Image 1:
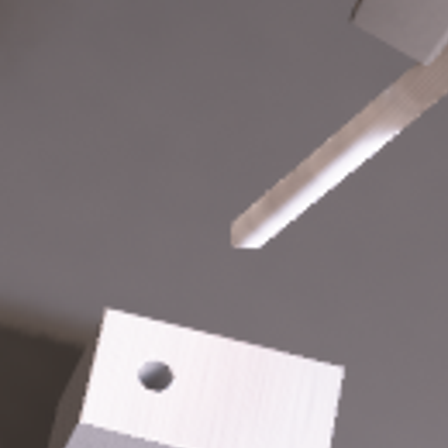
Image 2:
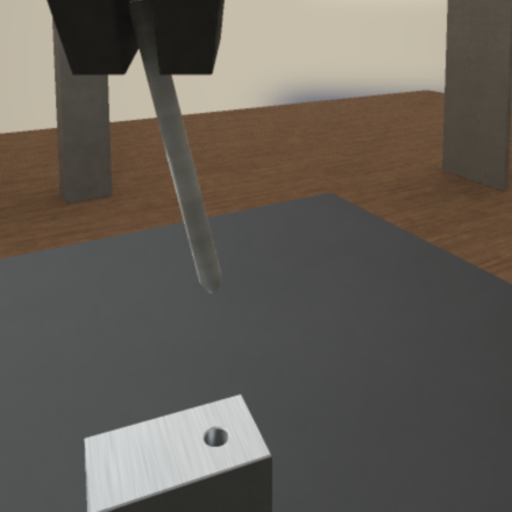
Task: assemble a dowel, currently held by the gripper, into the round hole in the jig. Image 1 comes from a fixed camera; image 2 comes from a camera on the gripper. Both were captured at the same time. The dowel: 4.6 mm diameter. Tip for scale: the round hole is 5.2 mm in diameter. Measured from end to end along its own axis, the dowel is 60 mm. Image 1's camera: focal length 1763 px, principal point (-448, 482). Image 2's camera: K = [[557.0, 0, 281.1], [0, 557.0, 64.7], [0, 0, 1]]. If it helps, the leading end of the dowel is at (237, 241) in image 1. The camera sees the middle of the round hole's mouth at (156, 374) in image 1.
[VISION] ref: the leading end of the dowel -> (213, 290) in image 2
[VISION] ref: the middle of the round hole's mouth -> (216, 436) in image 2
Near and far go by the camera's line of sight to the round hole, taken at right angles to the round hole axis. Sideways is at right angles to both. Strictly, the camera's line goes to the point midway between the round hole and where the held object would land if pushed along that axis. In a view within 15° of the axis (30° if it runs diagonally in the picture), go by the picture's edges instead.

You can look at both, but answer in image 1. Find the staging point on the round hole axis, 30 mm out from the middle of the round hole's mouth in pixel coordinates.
(214, 277)
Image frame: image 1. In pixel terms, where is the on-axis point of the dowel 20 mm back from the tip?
(322, 170)
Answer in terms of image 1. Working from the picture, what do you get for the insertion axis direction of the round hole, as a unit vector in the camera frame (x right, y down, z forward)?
[0.05, 0.38, 0.92]
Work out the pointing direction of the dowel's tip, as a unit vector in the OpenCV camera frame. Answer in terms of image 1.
[-0.16, 0.31, 0.94]
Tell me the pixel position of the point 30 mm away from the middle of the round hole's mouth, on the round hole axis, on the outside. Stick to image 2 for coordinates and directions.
(214, 304)
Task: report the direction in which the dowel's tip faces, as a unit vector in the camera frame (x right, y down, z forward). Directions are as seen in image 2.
[0.20, 0.96, 0.19]
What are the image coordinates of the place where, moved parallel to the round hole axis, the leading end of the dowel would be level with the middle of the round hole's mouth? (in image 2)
(216, 448)
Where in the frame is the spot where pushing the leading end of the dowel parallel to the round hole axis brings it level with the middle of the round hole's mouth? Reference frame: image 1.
(166, 358)
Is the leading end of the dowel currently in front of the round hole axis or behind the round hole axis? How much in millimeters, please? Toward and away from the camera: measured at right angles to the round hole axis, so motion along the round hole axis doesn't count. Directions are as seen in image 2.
In front, 3.2 mm
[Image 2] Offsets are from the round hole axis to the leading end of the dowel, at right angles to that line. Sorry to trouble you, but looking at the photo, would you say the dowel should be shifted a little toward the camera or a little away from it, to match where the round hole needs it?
away
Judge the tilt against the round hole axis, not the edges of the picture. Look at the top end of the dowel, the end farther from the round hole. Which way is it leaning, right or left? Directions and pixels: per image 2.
Left
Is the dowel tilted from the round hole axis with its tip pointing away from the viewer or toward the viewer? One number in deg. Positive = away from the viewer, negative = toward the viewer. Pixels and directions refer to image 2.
3
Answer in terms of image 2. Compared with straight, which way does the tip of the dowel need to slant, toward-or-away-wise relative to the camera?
Toward the camera
